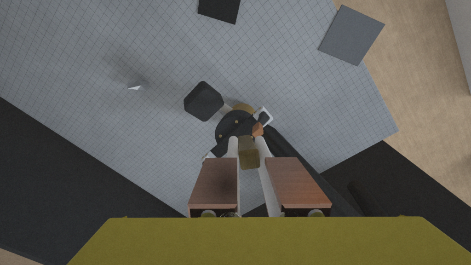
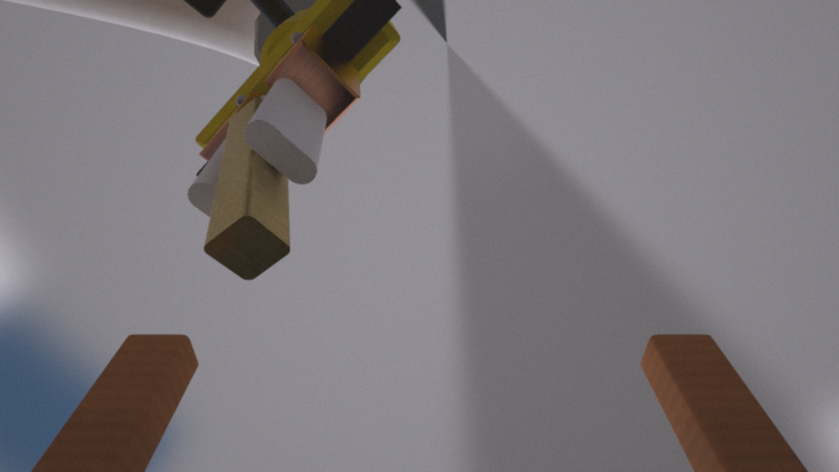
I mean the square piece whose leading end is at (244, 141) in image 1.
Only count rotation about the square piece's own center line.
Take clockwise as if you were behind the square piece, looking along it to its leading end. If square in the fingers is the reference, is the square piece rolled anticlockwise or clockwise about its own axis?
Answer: Anticlockwise
